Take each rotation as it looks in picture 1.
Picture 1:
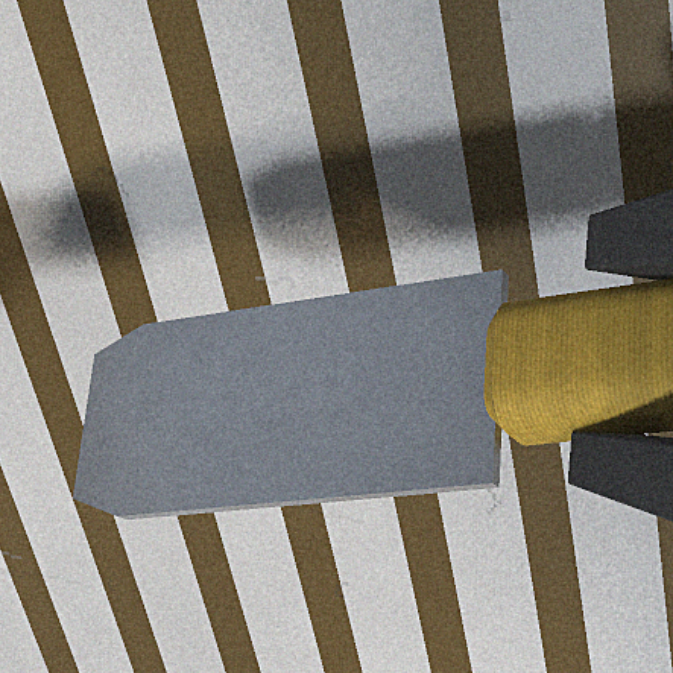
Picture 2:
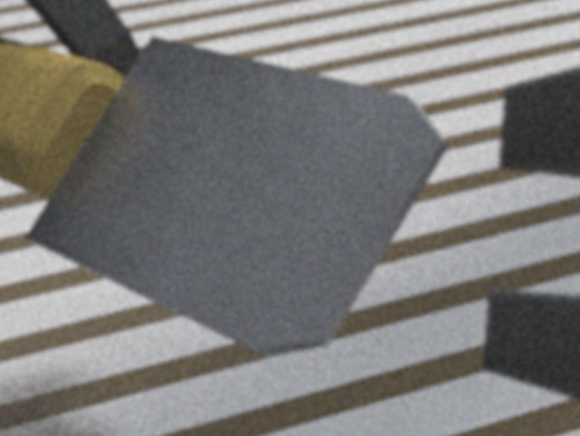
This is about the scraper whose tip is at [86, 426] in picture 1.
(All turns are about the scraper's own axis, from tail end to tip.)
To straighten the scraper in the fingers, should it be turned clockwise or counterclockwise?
counterclockwise
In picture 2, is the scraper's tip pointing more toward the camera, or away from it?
toward
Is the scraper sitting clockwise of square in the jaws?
yes
